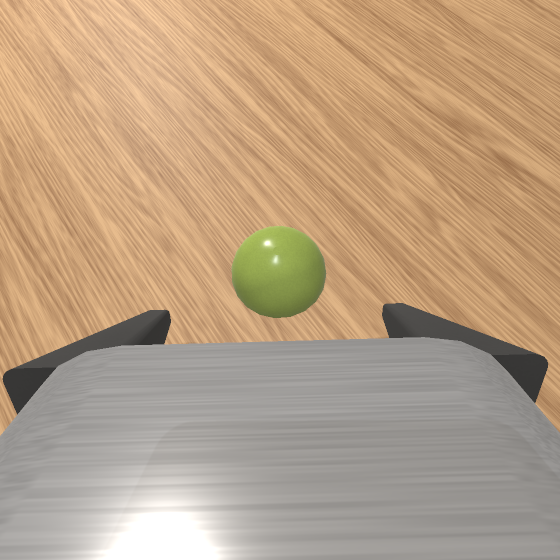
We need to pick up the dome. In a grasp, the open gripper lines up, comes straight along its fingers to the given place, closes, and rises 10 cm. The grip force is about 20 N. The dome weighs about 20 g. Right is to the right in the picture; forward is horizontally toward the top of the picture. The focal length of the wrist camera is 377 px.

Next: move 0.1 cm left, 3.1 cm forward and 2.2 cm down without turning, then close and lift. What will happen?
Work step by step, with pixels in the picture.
Open fingertips: [187, 271] and [363, 266]
Their height above the table: 1.5 cm
Way in: clear.
The fingers overlap it by 1.1 cm from their tips.
They meet a corner or a slope.
That's too steep for friction to hold.
Answer: It slips out of the fingers as they lift.

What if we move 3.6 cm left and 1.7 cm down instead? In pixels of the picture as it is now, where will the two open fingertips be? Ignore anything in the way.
[100, 328] and [292, 323]

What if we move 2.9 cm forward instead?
[178, 253] and [375, 248]
